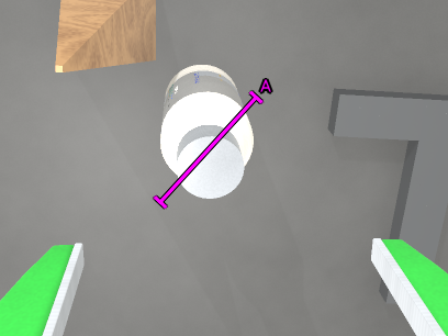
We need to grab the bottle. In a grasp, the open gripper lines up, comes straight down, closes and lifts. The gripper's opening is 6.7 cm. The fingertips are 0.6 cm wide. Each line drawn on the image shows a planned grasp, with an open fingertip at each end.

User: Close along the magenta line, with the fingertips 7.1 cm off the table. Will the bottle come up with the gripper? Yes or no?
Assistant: Yes
